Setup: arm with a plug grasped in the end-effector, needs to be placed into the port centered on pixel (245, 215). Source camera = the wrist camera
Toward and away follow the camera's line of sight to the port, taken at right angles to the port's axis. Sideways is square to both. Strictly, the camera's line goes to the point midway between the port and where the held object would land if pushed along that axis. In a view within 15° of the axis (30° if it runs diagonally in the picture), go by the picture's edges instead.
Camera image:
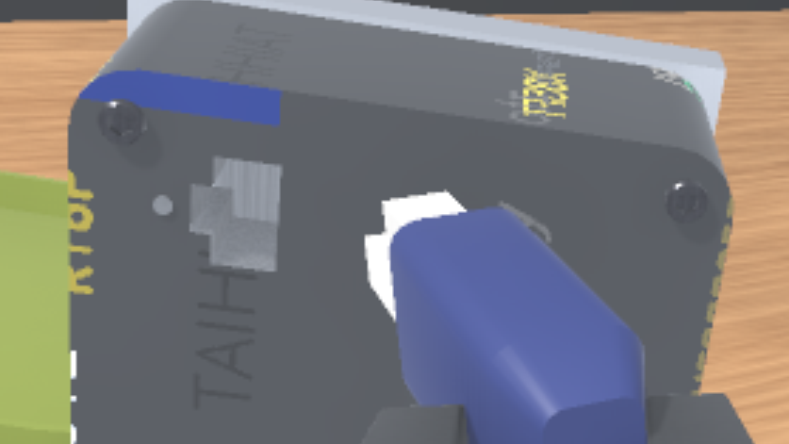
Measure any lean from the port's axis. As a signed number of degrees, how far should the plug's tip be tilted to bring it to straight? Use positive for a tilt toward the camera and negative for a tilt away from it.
+8°

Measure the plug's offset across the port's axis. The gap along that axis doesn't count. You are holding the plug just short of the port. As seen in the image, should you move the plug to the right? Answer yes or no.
No

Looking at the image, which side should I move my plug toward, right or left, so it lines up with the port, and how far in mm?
Left, 17.9 mm

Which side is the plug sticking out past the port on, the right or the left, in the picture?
right

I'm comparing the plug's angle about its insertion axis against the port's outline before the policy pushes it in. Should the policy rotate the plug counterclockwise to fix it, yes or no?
No.

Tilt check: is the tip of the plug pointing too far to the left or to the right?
left
